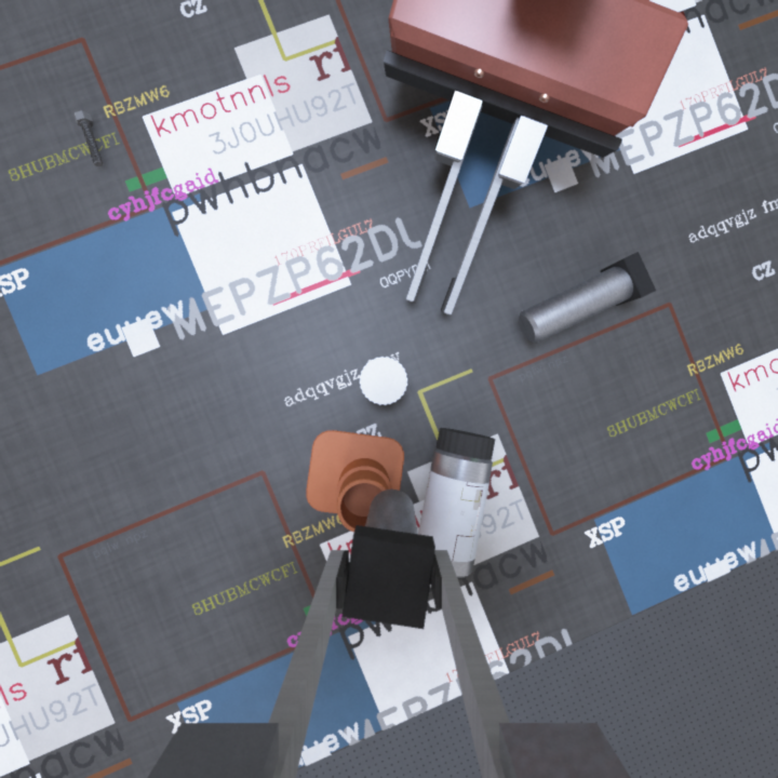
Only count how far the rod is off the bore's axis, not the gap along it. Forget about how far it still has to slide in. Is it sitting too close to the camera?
No
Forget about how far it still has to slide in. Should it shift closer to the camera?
Yes
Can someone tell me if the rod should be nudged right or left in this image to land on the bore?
It should be nudged left.
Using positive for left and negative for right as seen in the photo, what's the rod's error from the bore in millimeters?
-13.4 mm
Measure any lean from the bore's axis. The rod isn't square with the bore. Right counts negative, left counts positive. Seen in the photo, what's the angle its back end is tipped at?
5°
